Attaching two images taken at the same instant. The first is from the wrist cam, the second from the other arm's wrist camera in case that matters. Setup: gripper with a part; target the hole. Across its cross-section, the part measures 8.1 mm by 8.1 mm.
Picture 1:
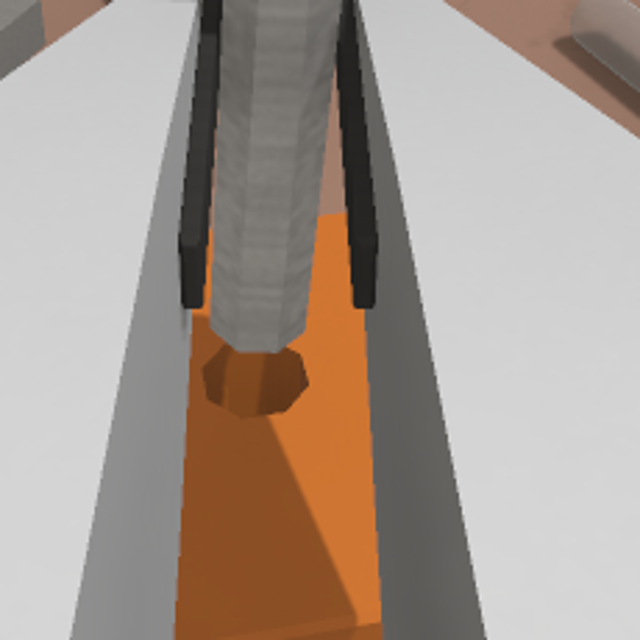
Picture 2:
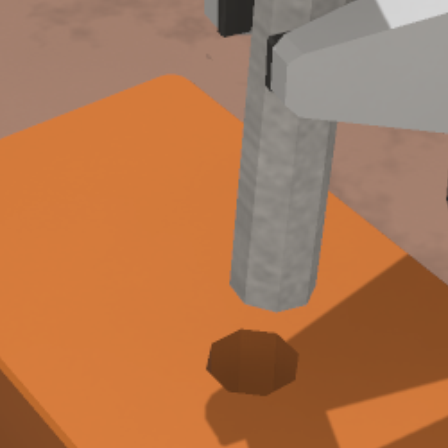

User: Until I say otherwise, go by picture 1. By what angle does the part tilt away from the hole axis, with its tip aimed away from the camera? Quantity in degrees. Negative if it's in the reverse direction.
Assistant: +5

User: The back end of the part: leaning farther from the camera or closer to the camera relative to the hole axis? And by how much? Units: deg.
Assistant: 5° closer

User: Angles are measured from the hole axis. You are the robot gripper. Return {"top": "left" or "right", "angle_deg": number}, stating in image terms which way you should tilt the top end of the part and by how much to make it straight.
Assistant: {"top": "left", "angle_deg": 3}
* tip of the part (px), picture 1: (257, 314)
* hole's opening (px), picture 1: (255, 376)
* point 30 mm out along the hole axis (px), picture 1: (251, 107)
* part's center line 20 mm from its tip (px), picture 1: (270, 139)
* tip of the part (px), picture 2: (272, 285)
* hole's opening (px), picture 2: (252, 361)
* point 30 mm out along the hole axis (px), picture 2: (263, 130)
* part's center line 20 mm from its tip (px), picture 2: (291, 114)
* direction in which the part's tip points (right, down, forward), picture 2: [-0.07, 0.82, 0.57]
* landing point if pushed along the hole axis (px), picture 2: (269, 353)
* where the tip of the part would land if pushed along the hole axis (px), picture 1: (258, 393)
